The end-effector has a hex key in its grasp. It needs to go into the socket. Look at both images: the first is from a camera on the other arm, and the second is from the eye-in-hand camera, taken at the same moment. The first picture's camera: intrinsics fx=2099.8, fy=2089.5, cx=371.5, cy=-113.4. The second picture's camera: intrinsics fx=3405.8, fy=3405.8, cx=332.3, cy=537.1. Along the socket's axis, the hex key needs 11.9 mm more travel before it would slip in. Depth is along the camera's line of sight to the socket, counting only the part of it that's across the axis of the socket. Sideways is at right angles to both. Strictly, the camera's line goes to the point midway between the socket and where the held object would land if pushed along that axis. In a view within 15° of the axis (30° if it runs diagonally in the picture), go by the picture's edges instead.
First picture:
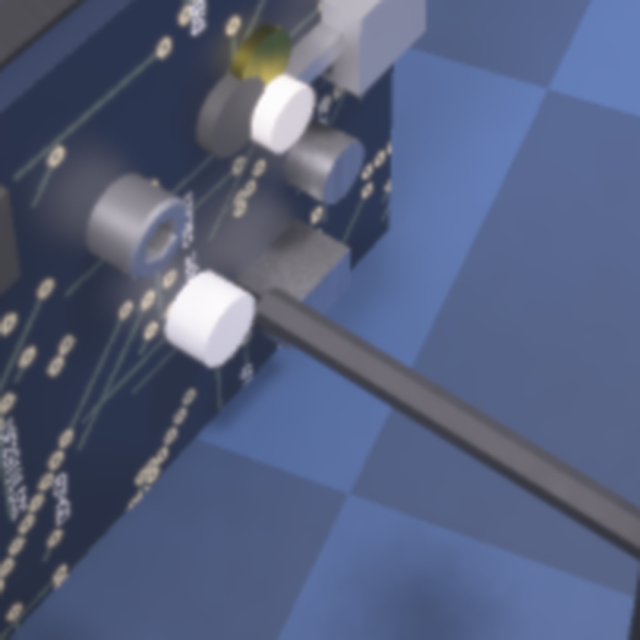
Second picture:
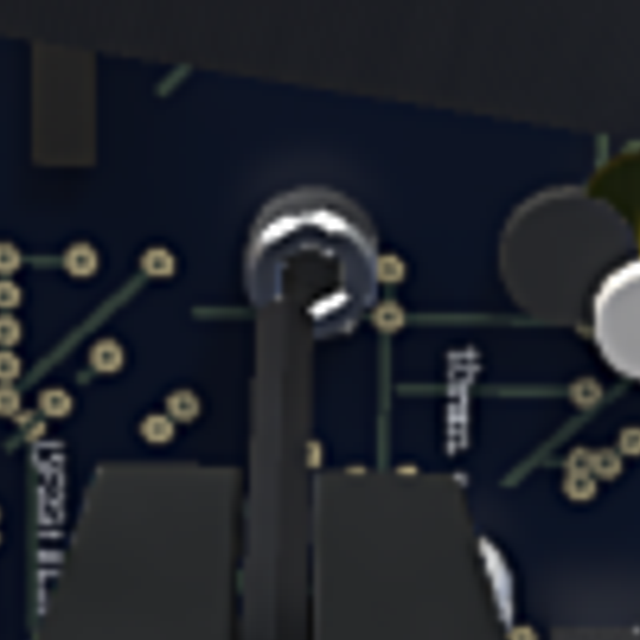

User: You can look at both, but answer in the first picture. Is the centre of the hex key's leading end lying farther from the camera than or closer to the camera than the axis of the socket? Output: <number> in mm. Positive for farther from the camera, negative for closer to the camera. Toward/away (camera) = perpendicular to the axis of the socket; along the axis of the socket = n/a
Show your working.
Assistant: The first picture: tip at [263, 302], socket at [161, 240]
The second picture: tip at [285, 321], socket at [312, 280]
Let g be the gap along the axis, d the offset away from the first picture's camera, and s the offset downward in the first picture
s ≈ 0.2 mm
In the first picture it looks 9.5 mm out along the axis: 0.89 g + 0.45 d = 9.5
In the second picture it looks 2.2 mm out along the axis: 0.35 g + 0.8 d + 0.48 s = 2.2
Solving: g = 12.0 mm, d = -2.6 mm
Answer: -2.6

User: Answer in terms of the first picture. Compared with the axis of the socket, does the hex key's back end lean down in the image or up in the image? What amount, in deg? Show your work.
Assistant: Tip at [263, 302]
30 mm back along its center line: [586, 501]
If it were straight, that would be at [588, 493]
The difference has a component of 7.8 px down in the image
At about 13.87 px/mm, that's 7.8 / 13.87 = 0.6 mm
Its back end leans asin(0.6 / 30) = 1° that way, so its tip points up in the image
Answer: down, 1°

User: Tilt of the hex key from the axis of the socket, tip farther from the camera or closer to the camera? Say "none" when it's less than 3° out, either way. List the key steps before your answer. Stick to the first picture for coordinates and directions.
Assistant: If it were straight, the hex key would be seen about 67° from end-on
It's seen about 68° from end-on
Its back end leans 68 - 67 = 1° farther from the camera, so its tip points closer to the camera
Answer: none
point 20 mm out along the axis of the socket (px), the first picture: [357, 355]
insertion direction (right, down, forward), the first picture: [-0.81, -0.38, 0.44]
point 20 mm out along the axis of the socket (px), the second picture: [310, 417]
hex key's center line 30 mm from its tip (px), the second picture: [275, 582]
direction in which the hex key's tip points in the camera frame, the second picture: [0.00, -0.45, 0.89]
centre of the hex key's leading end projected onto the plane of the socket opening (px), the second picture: [287, 245]
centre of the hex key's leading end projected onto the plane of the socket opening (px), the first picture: [148, 235]
